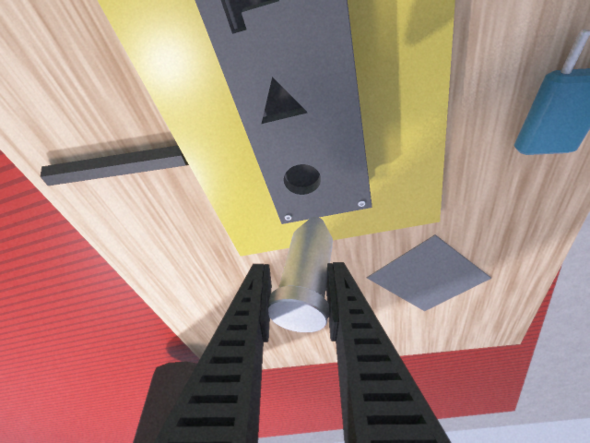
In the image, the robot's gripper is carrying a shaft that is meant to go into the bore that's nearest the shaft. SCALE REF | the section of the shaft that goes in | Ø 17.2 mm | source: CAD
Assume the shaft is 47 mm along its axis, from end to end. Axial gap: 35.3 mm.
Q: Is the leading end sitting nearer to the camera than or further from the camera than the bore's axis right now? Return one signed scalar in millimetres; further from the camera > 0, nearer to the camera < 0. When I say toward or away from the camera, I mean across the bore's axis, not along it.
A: -2.6
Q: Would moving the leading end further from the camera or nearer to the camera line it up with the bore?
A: Further
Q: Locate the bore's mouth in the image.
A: (302, 180)
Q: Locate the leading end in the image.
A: (316, 222)
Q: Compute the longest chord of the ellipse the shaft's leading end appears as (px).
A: 16 px
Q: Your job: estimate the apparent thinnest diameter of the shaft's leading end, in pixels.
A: 11 px
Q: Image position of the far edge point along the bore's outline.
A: (303, 194)
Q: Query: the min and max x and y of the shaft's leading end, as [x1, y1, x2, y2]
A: [308, 216, 324, 228]
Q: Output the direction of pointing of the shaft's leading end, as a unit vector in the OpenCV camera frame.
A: [0.19, -0.70, 0.69]
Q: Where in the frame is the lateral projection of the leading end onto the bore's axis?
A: (303, 227)
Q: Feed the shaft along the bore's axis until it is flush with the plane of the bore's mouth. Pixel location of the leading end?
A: (312, 175)
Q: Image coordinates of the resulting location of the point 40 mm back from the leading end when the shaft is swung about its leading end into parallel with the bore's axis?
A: (322, 300)
